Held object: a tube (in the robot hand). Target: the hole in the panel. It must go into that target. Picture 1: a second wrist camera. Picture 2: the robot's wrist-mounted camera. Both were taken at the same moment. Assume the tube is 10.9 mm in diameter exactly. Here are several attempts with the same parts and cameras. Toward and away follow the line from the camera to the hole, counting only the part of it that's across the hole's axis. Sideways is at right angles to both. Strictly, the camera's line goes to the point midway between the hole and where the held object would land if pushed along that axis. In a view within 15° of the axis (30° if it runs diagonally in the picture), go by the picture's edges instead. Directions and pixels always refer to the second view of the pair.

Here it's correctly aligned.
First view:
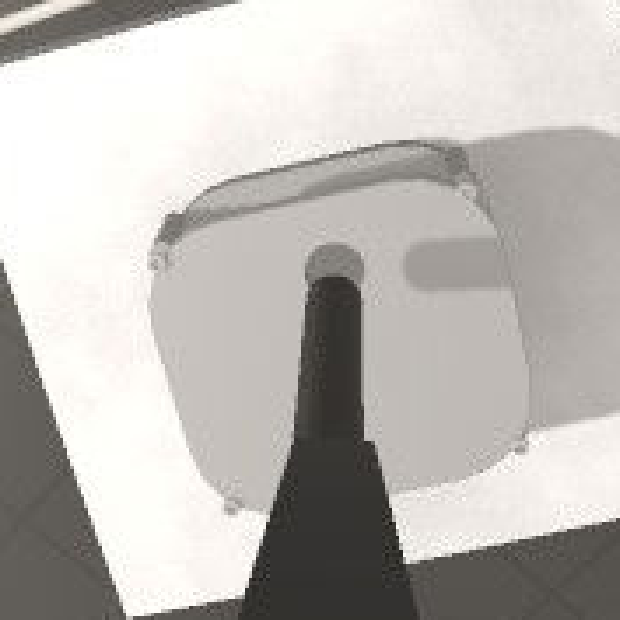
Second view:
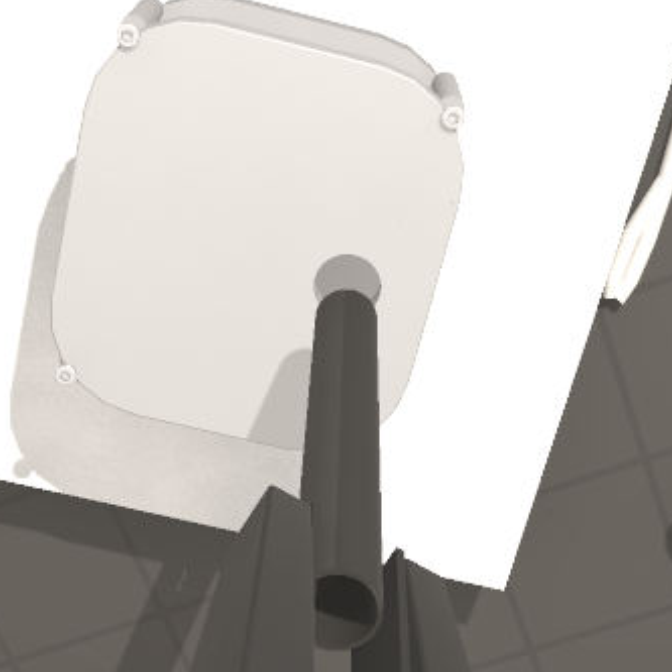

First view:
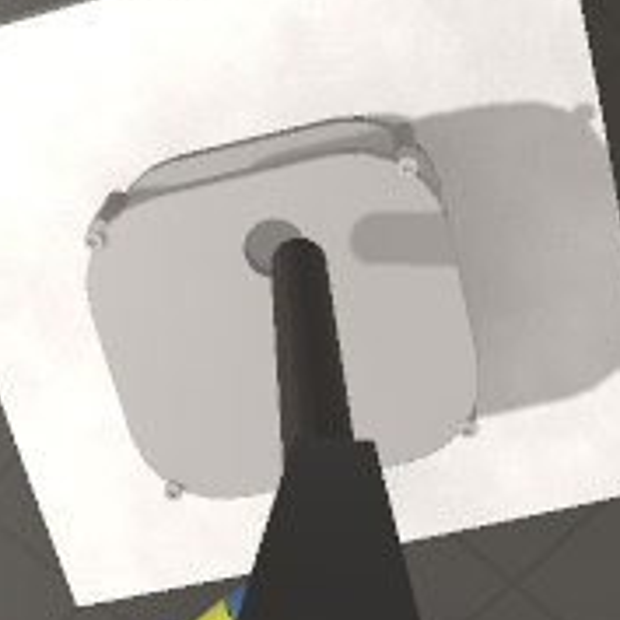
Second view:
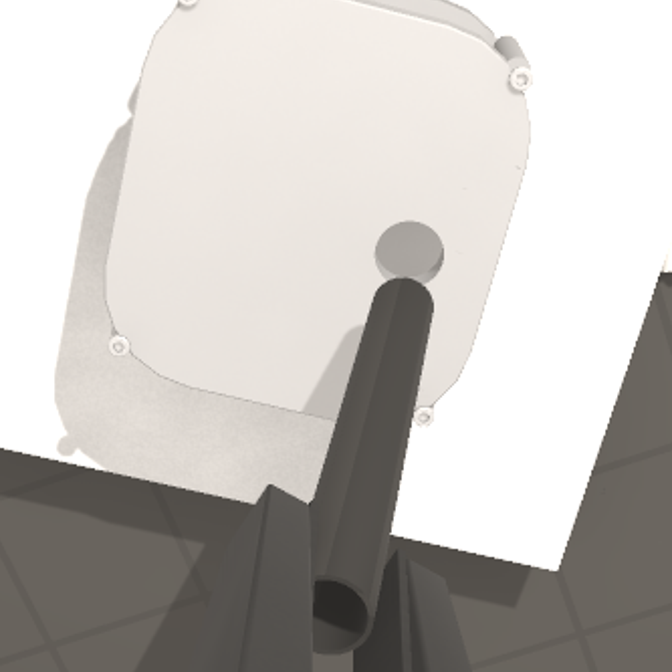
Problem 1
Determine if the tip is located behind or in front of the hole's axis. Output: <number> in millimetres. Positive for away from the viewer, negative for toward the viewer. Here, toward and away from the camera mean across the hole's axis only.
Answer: 5.2
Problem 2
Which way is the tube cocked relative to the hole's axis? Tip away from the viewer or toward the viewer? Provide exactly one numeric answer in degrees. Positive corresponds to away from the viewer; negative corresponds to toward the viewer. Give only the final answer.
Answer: -1
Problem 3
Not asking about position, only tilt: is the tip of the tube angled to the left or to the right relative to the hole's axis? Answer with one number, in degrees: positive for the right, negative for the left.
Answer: 6
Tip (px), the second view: (402, 306)
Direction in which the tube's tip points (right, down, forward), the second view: [0.11, -0.43, 0.90]
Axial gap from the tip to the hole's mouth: 13.5 mm

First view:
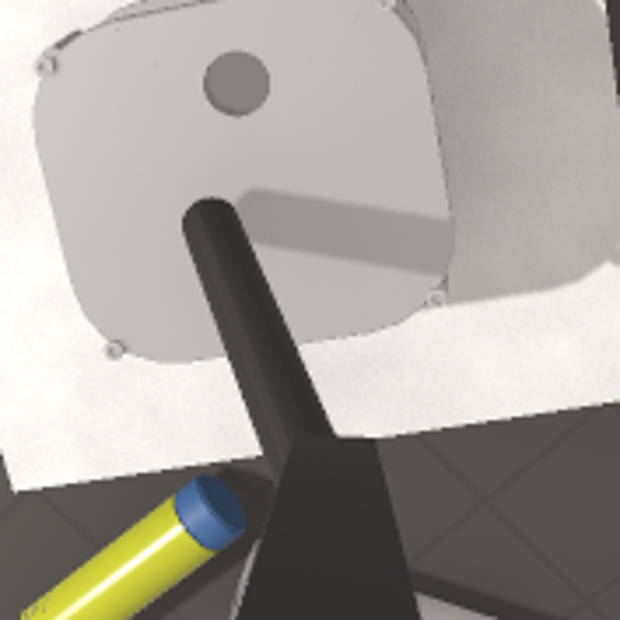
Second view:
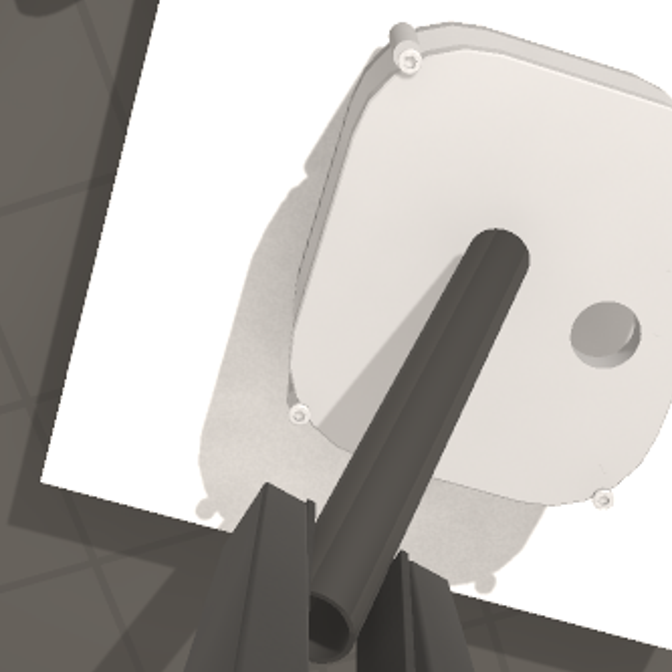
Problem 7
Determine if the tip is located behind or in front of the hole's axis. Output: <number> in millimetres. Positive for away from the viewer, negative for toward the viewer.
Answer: -23.3
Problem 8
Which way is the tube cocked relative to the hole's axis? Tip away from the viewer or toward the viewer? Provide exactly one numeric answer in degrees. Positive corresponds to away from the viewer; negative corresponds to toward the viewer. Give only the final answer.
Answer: -2
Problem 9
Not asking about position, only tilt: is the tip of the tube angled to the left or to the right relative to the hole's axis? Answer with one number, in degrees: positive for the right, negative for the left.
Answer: 20
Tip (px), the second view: (498, 257)
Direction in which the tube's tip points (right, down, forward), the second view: [0.29, -0.52, 0.80]
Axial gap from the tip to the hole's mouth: 6.3 mm

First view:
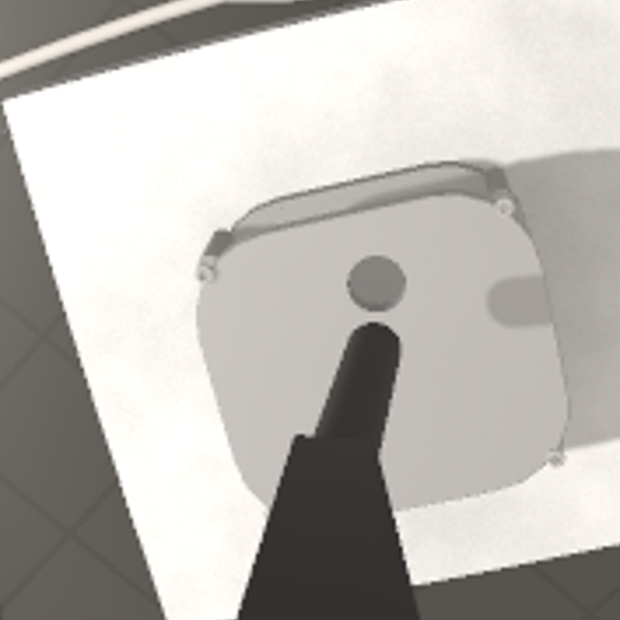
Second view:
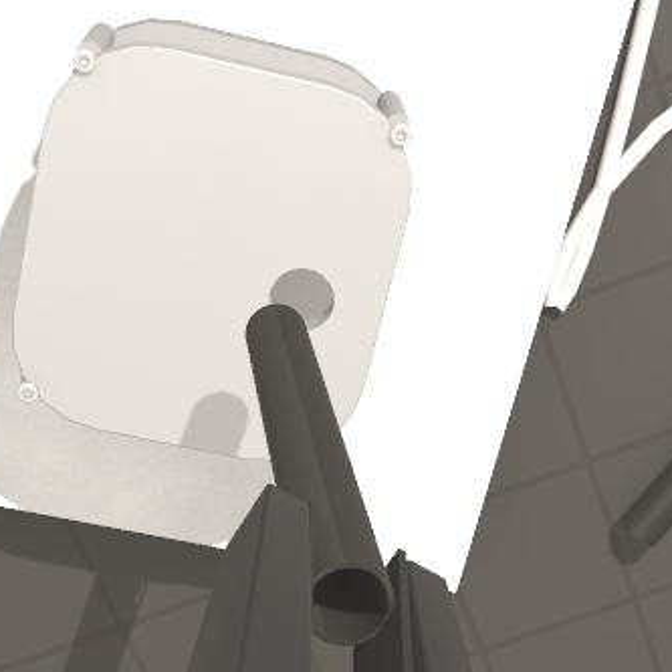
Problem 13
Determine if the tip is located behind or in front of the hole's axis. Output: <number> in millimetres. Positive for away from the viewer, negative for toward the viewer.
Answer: -2.5
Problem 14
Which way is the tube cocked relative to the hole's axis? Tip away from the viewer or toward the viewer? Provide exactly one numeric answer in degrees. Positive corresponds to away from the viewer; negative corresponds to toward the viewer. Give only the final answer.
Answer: 1
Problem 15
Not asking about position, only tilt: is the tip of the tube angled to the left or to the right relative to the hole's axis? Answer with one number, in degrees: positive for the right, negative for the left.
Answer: -5
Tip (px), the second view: (276, 333)
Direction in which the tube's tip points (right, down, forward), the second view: [-0.14, -0.37, 0.92]
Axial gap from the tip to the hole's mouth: 26.5 mm

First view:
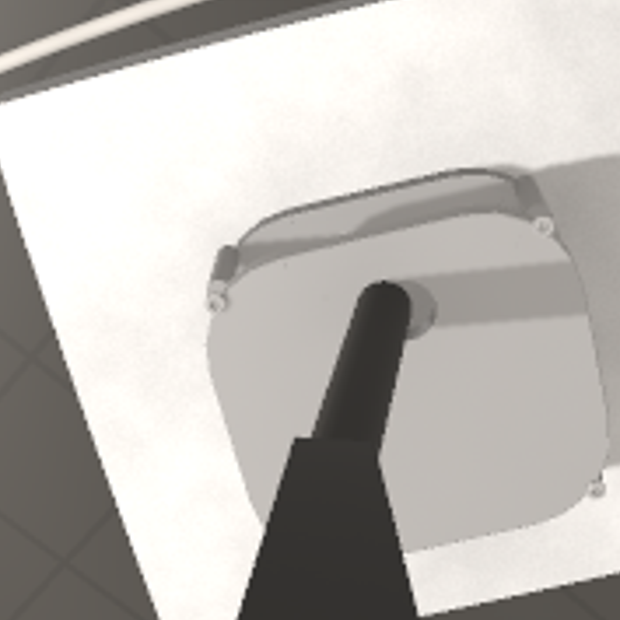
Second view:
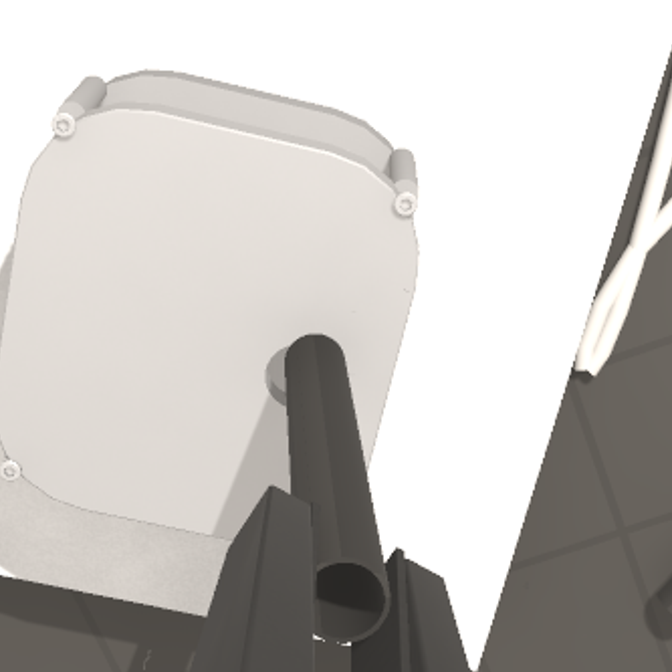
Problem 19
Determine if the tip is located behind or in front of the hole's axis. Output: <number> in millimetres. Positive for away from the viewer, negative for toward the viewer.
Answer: -3.3
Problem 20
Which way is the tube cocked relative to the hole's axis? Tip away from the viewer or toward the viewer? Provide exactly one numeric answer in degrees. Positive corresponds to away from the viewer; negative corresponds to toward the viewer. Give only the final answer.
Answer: 6
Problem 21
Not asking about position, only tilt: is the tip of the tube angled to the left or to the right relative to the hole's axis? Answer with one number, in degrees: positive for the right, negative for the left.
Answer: -3
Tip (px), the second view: (314, 363)
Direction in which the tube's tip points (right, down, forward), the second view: [-0.06, -0.32, 0.95]
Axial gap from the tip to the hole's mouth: 0.8 mm

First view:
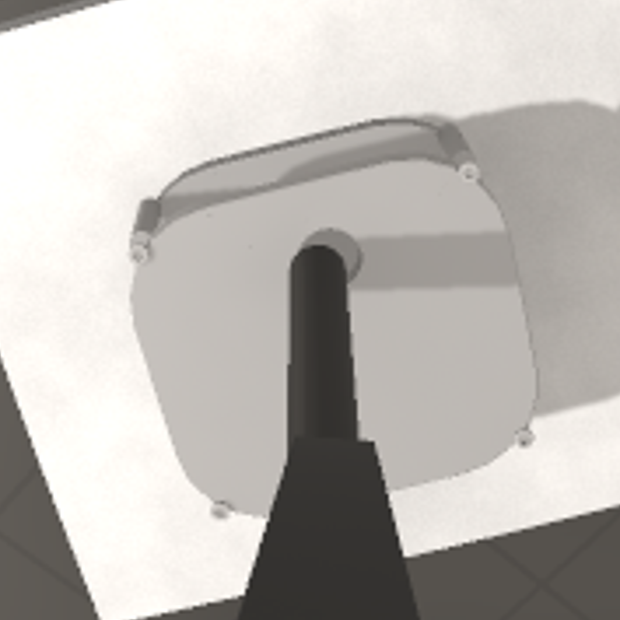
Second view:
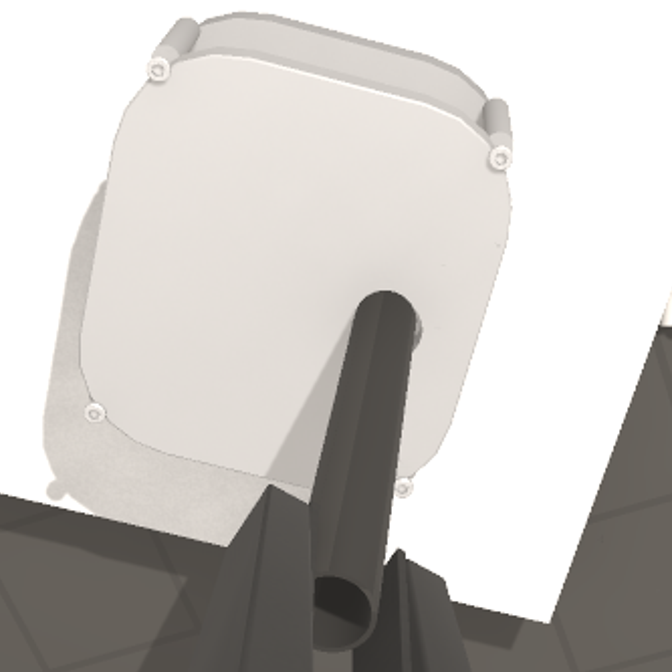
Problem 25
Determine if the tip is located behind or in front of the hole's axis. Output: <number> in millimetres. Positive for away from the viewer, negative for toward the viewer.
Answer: -2.8
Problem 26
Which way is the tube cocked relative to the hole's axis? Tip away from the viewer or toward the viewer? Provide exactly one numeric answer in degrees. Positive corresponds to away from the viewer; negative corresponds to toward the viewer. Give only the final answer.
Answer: 3
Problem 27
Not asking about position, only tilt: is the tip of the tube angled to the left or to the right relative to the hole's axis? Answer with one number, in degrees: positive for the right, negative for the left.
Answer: 2
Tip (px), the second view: (385, 319)
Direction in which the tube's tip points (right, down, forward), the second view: [0.08, -0.41, 0.91]
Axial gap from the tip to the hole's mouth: 2.4 mm
